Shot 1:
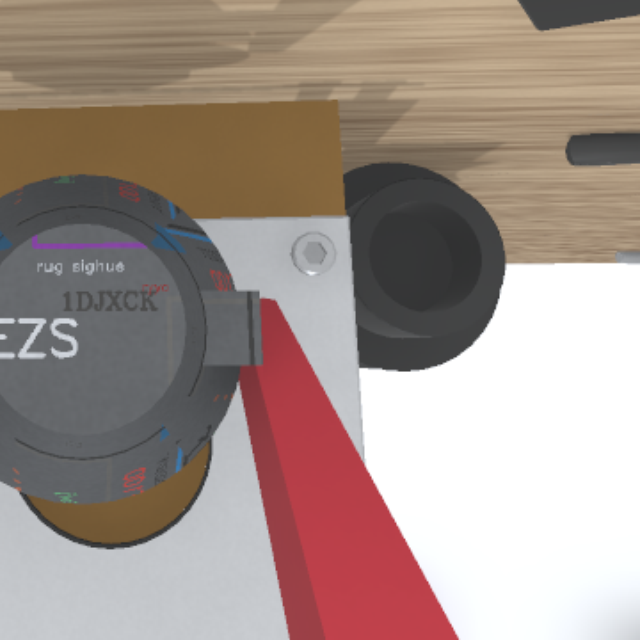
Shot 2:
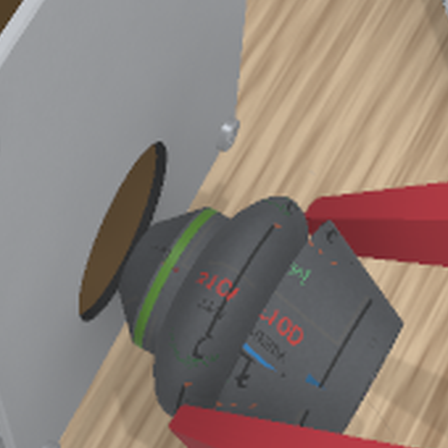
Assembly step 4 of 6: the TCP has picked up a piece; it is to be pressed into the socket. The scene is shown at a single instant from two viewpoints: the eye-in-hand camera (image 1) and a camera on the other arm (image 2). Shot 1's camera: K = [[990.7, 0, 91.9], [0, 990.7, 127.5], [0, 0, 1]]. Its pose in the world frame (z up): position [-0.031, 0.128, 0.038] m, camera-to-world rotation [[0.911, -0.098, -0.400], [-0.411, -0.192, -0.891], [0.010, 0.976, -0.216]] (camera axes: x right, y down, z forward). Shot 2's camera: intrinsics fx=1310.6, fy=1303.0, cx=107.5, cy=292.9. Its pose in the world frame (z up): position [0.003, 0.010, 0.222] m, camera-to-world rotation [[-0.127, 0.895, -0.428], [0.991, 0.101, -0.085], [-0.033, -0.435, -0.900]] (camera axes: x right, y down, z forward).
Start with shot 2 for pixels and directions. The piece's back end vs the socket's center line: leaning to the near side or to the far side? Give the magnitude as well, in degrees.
1° to the near side

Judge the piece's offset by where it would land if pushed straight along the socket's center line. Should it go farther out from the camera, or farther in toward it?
Farther in toward the camera, 13.9 mm.

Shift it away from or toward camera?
Toward

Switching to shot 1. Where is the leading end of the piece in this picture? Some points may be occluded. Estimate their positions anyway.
(82, 339)

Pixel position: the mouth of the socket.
(108, 438)

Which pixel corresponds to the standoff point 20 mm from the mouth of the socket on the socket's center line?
(98, 453)

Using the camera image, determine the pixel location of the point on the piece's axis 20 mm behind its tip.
(82, 334)

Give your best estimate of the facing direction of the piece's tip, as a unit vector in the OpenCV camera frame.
[-0.01, 0.24, 0.97]

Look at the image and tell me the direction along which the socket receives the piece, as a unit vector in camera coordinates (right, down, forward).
[0.08, 0.21, 0.97]

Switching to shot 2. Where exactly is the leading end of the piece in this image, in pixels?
(139, 258)

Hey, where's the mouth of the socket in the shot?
(124, 232)

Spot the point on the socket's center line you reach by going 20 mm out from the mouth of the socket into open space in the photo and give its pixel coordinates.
(247, 286)

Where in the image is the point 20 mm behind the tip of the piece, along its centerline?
(249, 318)

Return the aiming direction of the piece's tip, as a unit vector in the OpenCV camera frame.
[-0.85, -0.48, 0.24]

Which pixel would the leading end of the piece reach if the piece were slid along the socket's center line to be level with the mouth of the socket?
(135, 256)

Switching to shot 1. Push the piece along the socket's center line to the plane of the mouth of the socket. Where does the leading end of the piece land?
(83, 339)
